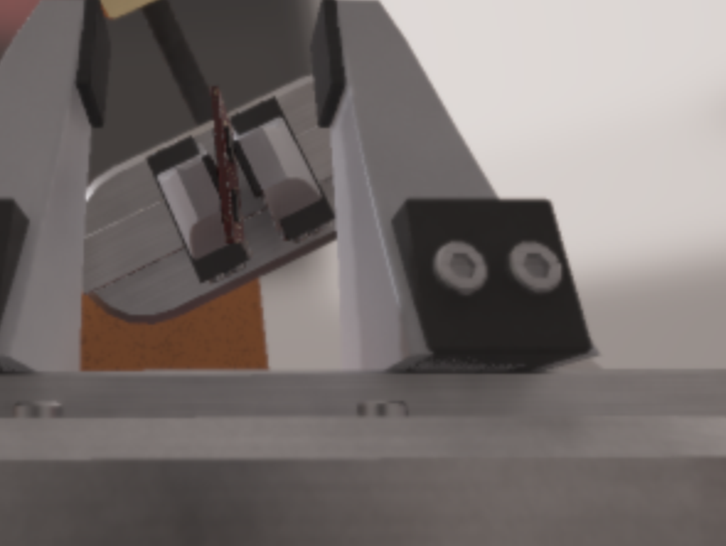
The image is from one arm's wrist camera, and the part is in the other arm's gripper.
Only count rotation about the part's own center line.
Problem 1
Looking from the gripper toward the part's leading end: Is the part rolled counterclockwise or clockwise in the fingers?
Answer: Counterclockwise

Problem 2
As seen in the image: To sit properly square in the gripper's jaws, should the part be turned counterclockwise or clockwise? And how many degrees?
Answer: Counterclockwise, 19.4 deg

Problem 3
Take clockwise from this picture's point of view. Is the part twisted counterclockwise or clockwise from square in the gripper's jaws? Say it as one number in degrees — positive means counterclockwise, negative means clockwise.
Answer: -19.4

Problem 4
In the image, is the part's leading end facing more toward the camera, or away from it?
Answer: Toward

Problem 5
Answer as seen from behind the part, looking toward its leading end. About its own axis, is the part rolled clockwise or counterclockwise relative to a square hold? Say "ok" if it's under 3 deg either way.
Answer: Counterclockwise
